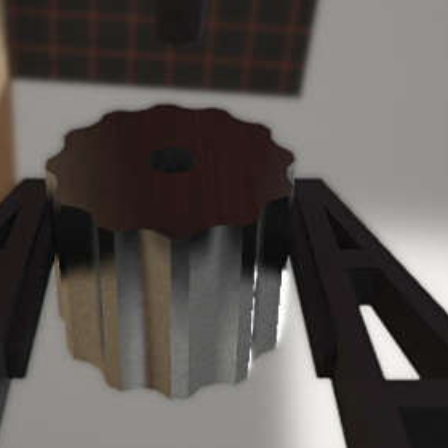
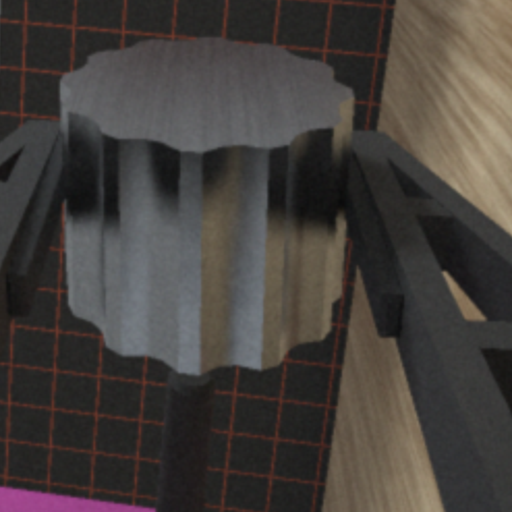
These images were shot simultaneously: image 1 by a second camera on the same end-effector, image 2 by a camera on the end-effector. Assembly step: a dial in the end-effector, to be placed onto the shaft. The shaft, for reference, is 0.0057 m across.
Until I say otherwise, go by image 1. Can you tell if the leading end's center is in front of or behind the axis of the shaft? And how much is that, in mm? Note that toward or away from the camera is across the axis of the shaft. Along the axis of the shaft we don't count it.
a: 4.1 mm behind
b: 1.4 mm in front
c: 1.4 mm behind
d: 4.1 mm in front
d
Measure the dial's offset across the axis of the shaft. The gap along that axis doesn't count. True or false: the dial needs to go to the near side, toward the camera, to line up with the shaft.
False
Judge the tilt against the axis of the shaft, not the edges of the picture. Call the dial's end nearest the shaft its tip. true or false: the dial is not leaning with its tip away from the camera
false
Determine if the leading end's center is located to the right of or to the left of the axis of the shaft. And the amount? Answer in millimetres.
right, 0.4 mm
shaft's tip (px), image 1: [178, 37]
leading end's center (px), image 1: [171, 159]
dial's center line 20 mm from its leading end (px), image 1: [171, 289]
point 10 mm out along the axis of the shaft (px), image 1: [171, 110]
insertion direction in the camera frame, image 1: [0.07, -0.85, -0.53]
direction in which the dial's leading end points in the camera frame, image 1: [0.00, -0.91, -0.43]
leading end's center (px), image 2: [200, 278]
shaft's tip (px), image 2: [192, 375]
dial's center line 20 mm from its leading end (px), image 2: [203, 109]
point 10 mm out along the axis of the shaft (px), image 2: [199, 295]
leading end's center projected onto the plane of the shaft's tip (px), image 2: [189, 397]
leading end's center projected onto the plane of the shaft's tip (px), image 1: [180, 55]
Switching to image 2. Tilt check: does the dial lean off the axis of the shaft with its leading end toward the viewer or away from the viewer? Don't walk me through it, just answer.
away
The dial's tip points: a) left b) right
b
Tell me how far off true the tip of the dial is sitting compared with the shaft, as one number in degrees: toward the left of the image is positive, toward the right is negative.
-4.0°
